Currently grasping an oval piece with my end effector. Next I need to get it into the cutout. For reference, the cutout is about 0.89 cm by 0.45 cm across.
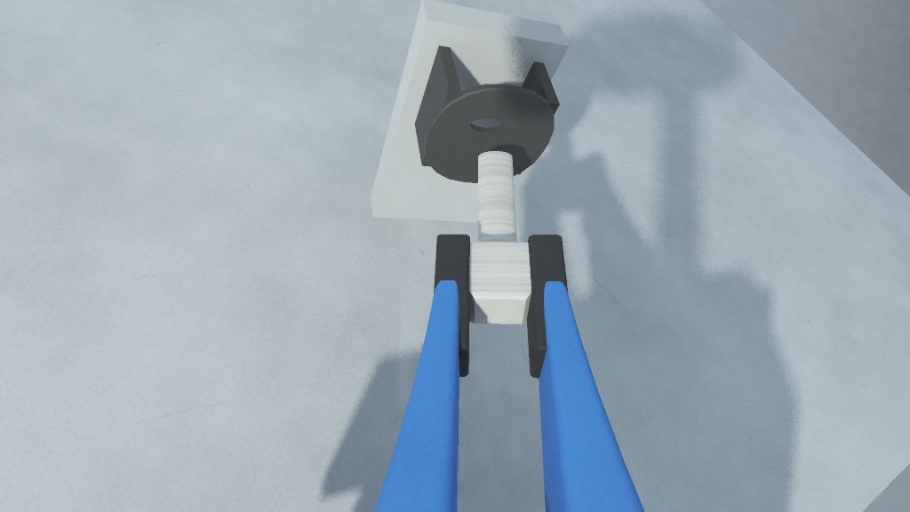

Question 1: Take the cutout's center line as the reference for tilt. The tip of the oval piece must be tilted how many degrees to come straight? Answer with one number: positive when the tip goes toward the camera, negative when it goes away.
+5°
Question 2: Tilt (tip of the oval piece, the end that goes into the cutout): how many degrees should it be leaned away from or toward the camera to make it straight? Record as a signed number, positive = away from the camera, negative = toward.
-5°
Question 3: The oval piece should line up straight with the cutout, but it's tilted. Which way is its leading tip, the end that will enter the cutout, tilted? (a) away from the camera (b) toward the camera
a
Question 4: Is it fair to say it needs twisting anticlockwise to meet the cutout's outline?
No
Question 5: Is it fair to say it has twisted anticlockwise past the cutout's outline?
Yes
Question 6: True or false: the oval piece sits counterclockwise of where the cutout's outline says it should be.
True.
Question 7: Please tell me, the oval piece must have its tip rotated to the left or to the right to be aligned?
To the left.
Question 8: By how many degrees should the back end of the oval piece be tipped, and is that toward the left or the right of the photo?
10°, toward the right.
